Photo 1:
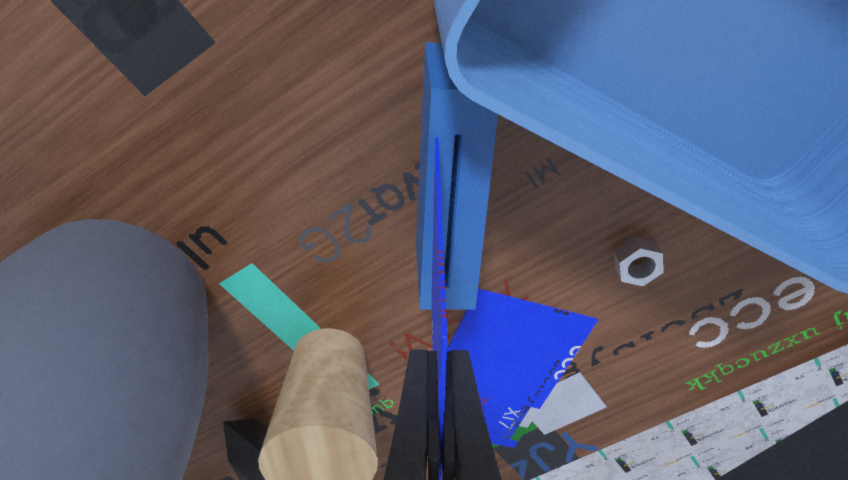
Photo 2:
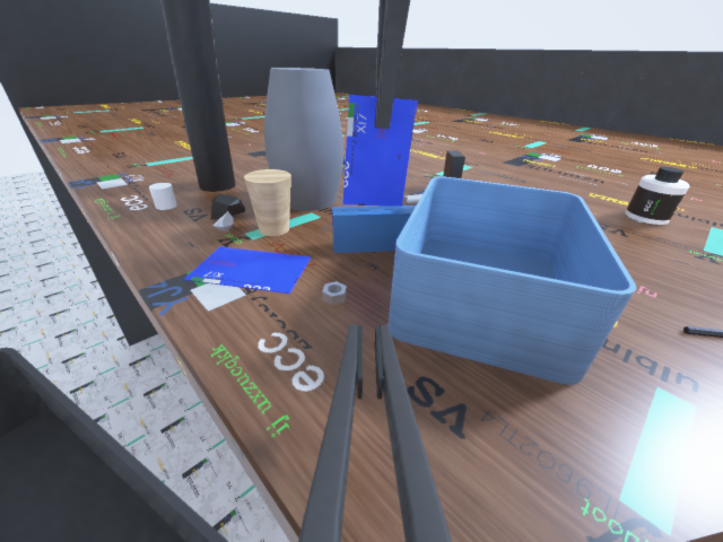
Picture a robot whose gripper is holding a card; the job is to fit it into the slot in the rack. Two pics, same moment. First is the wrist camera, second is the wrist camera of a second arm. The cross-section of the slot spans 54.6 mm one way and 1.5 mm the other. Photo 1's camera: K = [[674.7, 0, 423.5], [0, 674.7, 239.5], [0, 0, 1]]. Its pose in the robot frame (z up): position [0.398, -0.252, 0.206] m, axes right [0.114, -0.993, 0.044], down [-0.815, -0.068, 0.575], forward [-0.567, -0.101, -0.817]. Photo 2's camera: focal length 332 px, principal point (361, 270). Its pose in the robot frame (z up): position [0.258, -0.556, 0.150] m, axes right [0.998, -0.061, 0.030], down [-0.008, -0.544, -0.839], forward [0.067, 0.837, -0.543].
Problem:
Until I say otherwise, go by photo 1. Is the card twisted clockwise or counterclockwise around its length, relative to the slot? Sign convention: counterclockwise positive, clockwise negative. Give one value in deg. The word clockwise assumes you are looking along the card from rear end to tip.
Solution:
2
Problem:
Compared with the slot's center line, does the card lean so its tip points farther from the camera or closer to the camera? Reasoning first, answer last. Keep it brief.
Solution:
If it were straight, the card would be seen about 34° from end-on
It's seen about 30° from end-on
Its rear end leans 34 - 30 = 4° closer to the camera, so its tip points farther from the camera
Answer: Farther
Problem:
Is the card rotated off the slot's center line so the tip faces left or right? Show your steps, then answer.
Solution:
Tip at (434, 221)
50 mm back along its center line: (437, 327)
If it were straight, that would be at (446, 337)
The difference has a component of 7.8 px left
At about 4.22 px/mm, that's 7.8 / 4.22 = 1.8 mm
Its rear end leans asin(1.8 / 50) = 2° that way, so its tip points right
Answer: Right
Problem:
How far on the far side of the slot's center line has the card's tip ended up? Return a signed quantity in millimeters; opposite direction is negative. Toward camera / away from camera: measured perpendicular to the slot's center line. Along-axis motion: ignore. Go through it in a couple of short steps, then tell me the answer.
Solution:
Photo 1: tip at (434, 221), slot at (451, 218)
Photo 2: tip at (372, 205), slot at (373, 209)
Let g be the gap along the axis, d the offset away from photo 1's camera, and s the offset to the right in photo 1
s ≈ -5.0 mm
In photo 1 it looks 0.2 mm out along the axis: 0.55 g + 0.83 d + 0.02 s = 0.2
In photo 2 it looks 3.6 mm out along the axis: 0.93 g - 0.13 d - 0.36 s = 3.6
Solving: g = 1.8 mm, d = -0.8 mm
Answer: -0.8
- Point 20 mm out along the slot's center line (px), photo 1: (456, 257)
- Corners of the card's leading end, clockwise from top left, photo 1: (434, 141), (438, 141), (434, 290), (431, 290)
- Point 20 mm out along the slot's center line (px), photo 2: (374, 187)
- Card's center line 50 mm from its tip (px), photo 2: (378, 146)
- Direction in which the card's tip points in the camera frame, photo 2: [-0.08, 0.87, 0.49]
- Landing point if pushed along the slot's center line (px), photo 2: (372, 207)
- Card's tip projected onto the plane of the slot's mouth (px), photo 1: (434, 217)
